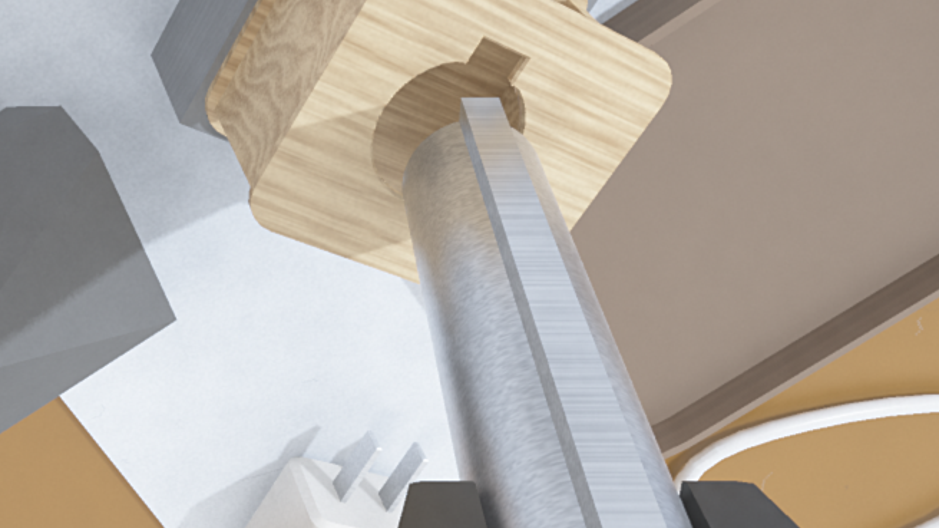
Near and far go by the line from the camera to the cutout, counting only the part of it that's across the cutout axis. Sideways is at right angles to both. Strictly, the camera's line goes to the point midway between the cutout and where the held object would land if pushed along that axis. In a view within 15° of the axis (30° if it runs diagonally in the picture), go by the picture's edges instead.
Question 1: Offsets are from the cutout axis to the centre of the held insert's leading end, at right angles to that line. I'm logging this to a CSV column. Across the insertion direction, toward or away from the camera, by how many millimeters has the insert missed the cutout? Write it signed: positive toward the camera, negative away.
-5.1
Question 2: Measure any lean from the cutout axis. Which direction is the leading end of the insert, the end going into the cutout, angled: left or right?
right
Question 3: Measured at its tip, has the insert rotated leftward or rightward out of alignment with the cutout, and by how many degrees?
Rightward, 8.1°
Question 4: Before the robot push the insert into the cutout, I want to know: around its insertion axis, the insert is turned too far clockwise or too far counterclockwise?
Too far counterclockwise
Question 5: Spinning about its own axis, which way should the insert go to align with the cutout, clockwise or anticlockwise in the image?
It should go clockwise.
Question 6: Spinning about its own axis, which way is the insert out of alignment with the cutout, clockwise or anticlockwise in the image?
It's out anticlockwise.
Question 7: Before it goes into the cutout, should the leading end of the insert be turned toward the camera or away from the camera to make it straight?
toward
